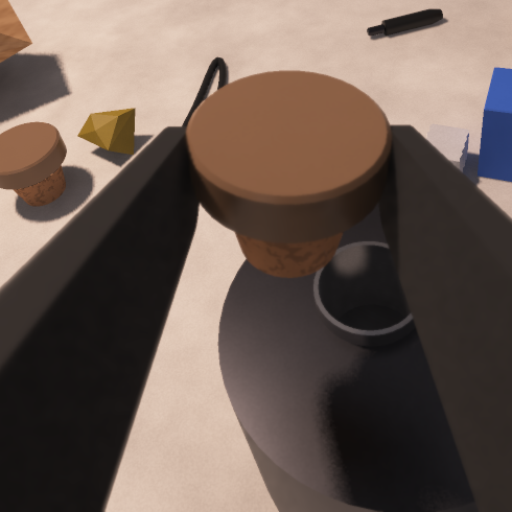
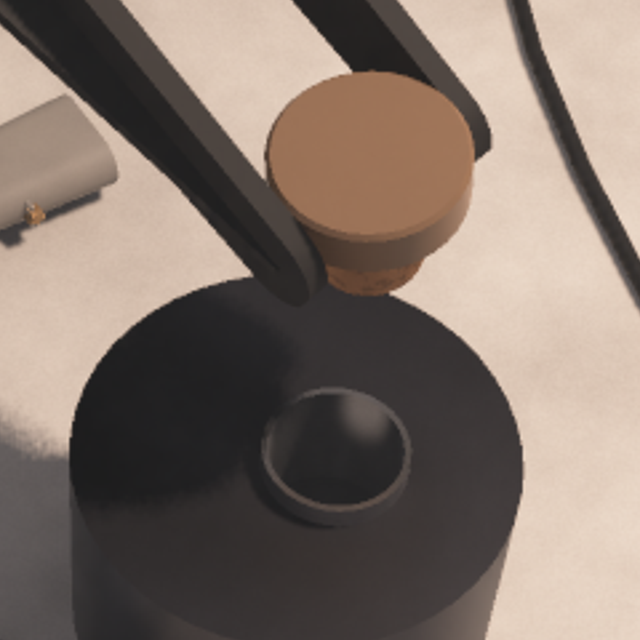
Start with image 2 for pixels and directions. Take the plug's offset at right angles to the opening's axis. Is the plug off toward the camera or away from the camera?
away from the camera

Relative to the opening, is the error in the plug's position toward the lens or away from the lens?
Away from the lens

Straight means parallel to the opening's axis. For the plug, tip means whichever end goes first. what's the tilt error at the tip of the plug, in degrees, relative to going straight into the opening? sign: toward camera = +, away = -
-6°

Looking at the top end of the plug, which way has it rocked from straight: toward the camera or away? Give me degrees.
Toward the camera, 6°

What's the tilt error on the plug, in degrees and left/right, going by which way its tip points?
4° right

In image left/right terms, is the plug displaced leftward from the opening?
No

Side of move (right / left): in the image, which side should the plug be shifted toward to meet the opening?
Left
